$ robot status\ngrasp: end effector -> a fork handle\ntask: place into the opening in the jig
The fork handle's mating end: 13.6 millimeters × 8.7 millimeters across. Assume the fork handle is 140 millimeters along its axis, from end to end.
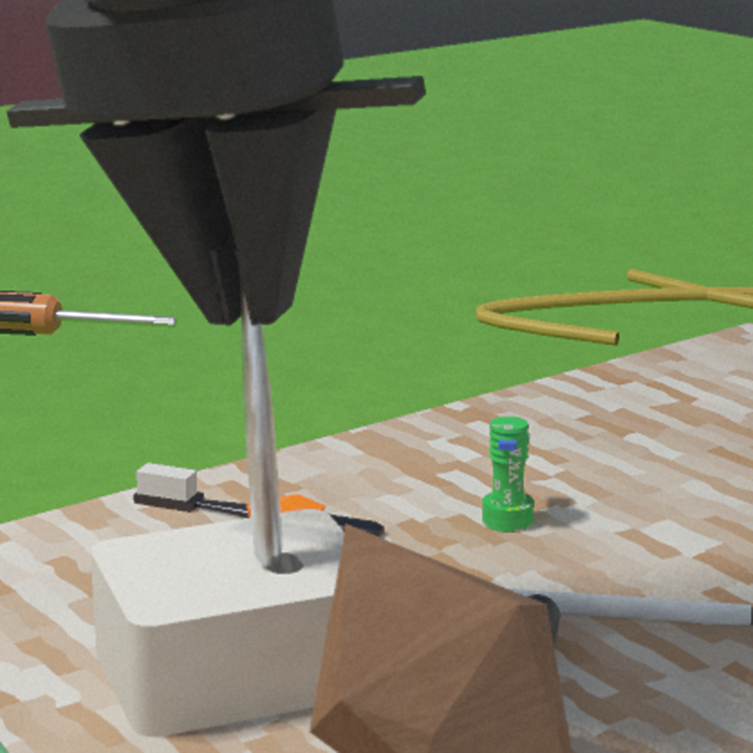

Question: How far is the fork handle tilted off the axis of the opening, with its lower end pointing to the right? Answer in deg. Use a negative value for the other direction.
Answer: 2.6
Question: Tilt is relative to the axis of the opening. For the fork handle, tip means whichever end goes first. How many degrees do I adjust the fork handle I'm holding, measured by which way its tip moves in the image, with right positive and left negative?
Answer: -2.6°
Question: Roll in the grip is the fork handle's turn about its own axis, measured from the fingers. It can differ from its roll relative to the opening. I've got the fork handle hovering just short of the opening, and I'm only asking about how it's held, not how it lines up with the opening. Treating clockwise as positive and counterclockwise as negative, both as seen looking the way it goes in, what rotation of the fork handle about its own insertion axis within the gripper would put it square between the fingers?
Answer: 20.9°
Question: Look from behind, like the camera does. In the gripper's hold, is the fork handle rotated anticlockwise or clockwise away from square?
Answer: It's rotated anticlockwise by 20.9 degrees.
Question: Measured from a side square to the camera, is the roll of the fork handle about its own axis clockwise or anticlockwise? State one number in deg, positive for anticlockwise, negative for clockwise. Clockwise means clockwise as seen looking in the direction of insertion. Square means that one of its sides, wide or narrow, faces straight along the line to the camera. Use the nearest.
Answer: -7.1
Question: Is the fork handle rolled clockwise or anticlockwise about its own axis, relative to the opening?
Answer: clockwise
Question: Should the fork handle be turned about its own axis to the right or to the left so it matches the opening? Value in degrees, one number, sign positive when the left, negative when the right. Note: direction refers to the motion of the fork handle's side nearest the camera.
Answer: -23.0
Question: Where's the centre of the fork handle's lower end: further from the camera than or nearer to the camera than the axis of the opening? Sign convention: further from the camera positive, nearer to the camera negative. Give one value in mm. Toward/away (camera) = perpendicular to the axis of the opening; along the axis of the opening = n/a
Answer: -0.2
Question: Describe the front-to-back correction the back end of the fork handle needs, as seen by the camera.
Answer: Leaning toward the camera
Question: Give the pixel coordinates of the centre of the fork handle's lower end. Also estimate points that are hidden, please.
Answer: [269, 562]
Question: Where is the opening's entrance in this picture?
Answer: [282, 563]
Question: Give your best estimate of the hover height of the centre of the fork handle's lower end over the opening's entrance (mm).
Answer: 0.6 mm
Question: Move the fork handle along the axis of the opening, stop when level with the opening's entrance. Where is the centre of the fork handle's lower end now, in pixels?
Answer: [269, 563]
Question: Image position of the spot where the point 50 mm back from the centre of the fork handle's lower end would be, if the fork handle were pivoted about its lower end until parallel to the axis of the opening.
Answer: [265, 410]
